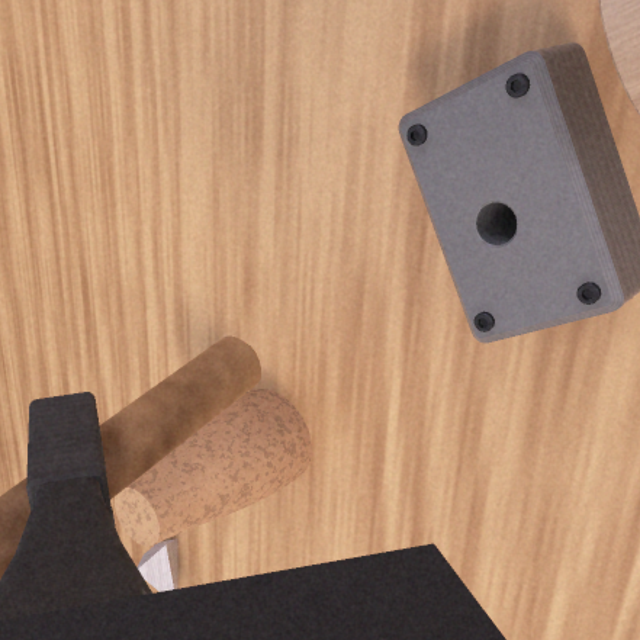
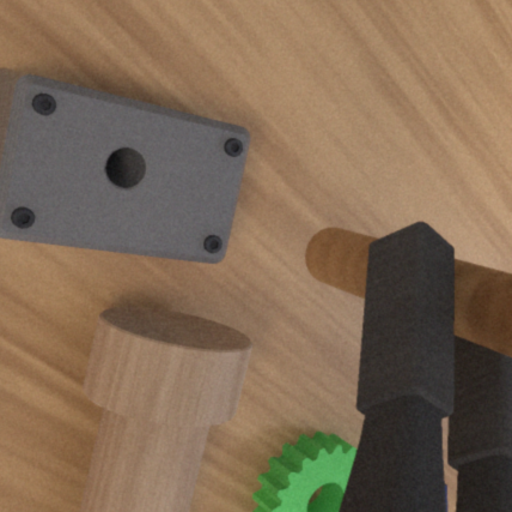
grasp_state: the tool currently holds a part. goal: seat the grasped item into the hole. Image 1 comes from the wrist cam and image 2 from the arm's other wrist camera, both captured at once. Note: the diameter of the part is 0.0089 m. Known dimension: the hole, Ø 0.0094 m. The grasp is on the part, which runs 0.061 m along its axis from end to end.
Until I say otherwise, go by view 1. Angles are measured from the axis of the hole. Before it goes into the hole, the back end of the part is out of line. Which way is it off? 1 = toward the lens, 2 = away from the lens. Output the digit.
2
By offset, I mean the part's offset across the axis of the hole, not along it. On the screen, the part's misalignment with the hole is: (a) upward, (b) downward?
(b) downward
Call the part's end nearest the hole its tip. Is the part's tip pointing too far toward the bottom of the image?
No
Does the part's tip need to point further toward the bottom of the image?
Yes
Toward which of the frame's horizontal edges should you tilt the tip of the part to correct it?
Toward the bottom edge
